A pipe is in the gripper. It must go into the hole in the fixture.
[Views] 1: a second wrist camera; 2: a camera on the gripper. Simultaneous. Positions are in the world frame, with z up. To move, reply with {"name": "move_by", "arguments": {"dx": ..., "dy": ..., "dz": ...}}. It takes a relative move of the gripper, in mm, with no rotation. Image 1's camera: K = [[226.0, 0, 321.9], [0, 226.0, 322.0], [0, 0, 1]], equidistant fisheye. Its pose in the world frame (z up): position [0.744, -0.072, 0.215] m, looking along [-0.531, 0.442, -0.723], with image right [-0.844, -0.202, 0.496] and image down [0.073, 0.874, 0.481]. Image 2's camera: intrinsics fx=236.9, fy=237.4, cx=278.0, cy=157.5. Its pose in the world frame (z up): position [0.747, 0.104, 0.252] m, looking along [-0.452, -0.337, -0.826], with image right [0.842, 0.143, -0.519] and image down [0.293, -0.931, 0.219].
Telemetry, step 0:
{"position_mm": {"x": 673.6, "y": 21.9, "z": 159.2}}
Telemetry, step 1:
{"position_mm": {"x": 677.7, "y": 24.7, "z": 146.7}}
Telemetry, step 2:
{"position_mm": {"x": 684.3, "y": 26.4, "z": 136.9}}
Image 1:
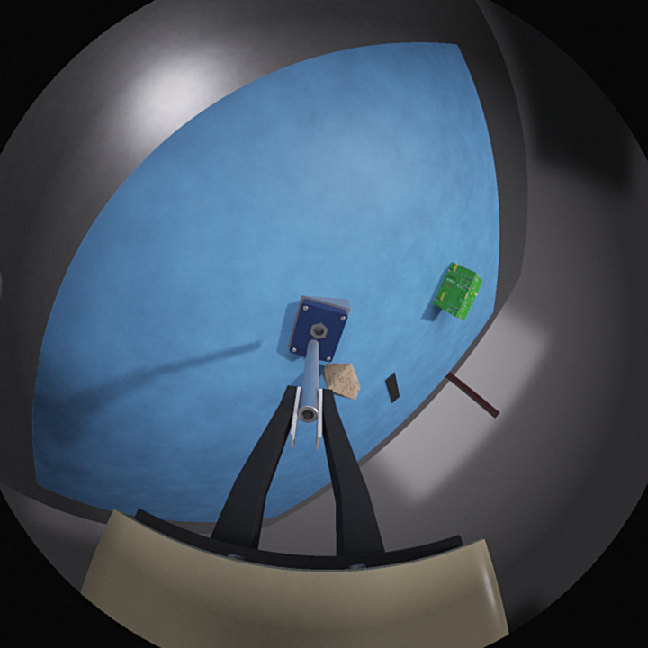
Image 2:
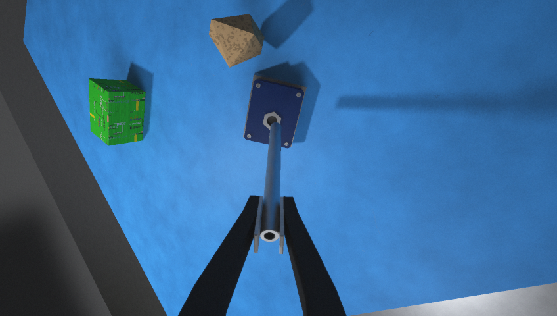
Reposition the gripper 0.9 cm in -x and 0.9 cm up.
{"name": "move_by", "arguments": {"dx": -9.0, "dy": 0.0, "dz": 9.0}}

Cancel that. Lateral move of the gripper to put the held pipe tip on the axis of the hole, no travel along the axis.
{"name": "move_by", "arguments": {"dx": -4.0, "dy": -1.7, "dz": 2.4}}
